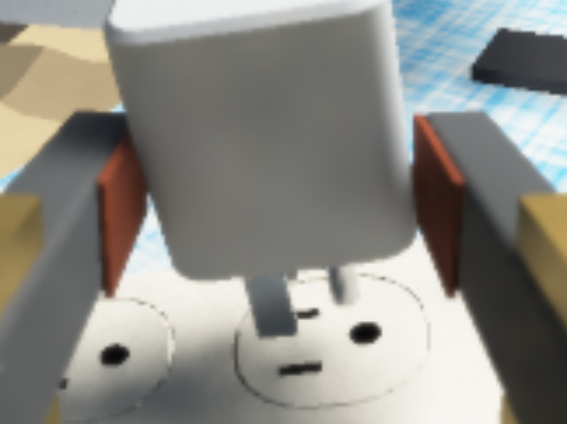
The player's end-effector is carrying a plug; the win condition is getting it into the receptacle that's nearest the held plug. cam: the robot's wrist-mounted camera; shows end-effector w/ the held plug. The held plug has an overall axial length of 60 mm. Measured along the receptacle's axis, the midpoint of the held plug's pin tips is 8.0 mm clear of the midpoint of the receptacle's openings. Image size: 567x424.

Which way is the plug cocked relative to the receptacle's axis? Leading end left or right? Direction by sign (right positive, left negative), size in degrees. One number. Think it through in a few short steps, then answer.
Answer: Leading end at (310, 303)
50 mm back along its center line: (255, 43)
If it were straight, that would be at (257, 43)
The difference has a component of 1.7 px left
At about 7.47 px/mm, that's 1.7 / 7.47 = 0.2 mm
Its top leans asin(0.2 / 50) = 0° that way
=> 0
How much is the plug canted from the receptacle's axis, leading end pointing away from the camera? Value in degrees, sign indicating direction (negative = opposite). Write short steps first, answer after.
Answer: If it were straight, the plug would be seen about 45° from end-on
It's seen about 45° from end-on
Its top leans 45 - 45 = 0°
=> 0
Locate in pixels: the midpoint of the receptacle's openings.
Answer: (330, 337)
